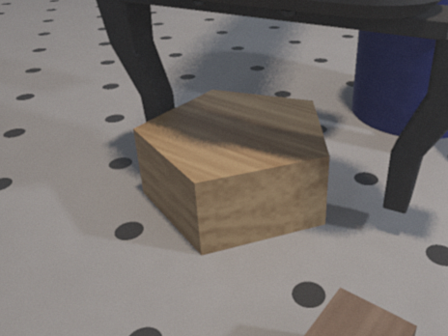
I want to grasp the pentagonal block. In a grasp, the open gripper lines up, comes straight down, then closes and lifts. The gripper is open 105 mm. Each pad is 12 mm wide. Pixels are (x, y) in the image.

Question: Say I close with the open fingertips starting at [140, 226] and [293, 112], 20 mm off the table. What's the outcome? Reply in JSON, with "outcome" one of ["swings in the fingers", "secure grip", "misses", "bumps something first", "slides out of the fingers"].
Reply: {"outcome": "secure grip"}
